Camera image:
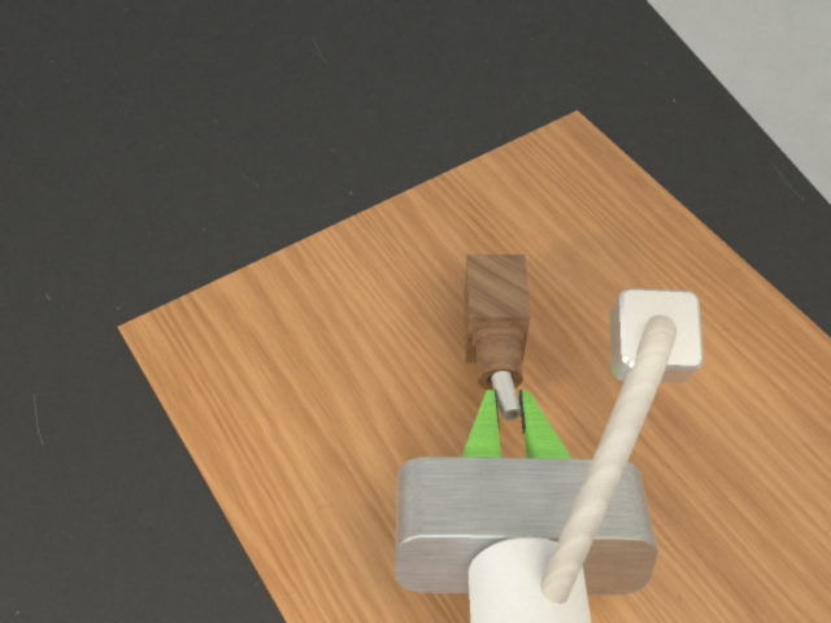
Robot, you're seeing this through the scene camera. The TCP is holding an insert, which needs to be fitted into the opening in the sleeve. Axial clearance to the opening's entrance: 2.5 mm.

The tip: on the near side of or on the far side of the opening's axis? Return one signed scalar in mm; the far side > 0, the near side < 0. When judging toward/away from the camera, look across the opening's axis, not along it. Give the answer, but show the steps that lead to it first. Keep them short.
Tip at (501, 377), opening at (500, 380)
Gap along the axis ≈ 2.5 mm
Pushed straight in, it lands at (500, 373)
Its miss has a component of 6.7 px to the near side
Scale that way ≈ 0.91 px/mm
Offset = 6.7 / 0.91 = 7.4 mm
Answer: -7.4

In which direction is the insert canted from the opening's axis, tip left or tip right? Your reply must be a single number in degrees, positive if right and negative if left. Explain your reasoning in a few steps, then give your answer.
Tip at (501, 377)
20 mm back along its center line: (508, 403)
If it were straight, that would be at (502, 406)
The difference has a component of 6.1 px right
At about 1.74 px/mm, that's 6.1 / 1.74 = 3.5 mm
Its tail end leans asin(3.5 / 20) = 10° that way, so its tip points left
Answer: -10

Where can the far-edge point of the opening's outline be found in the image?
(500, 387)

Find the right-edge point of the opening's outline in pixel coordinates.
(512, 380)

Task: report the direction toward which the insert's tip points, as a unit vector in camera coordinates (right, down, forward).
[-0.15, -0.71, 0.69]

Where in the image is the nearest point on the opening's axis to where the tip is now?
(500, 384)
